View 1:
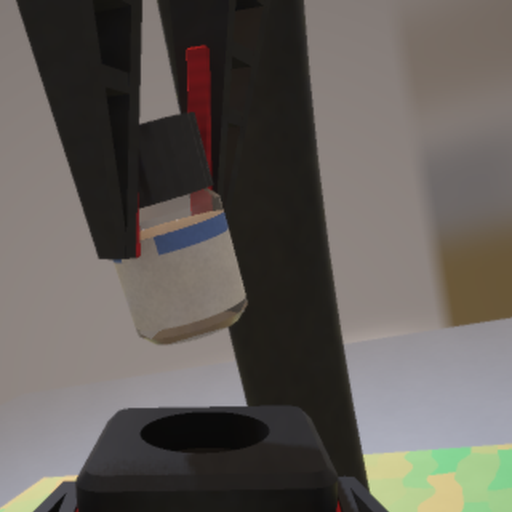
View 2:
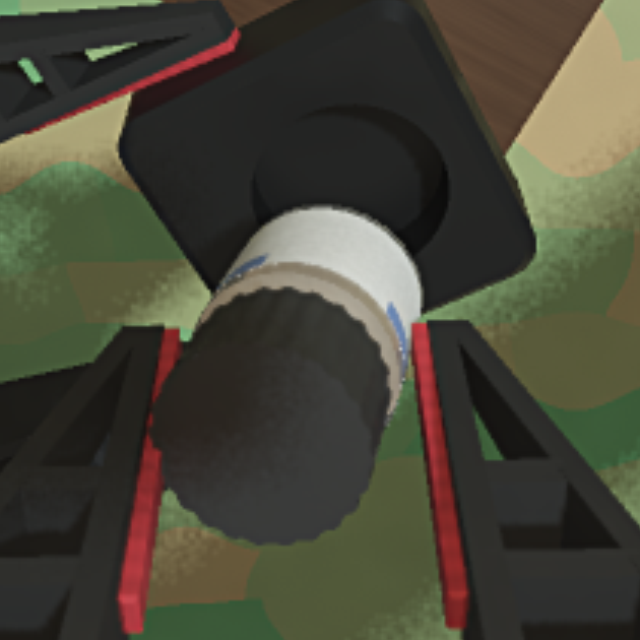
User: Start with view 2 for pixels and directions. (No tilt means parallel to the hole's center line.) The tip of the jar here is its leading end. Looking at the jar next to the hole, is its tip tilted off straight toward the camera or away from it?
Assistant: Its tip is tilted off away from the camera.
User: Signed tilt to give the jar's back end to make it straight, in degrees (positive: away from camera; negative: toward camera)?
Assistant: +11.0°
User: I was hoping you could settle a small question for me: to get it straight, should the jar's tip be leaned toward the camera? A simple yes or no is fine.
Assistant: Yes
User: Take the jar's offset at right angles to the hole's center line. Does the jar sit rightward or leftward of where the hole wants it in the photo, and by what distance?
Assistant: Leftward, 2.9 mm
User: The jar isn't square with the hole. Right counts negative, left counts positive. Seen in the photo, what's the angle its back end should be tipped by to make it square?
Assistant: -10.9°
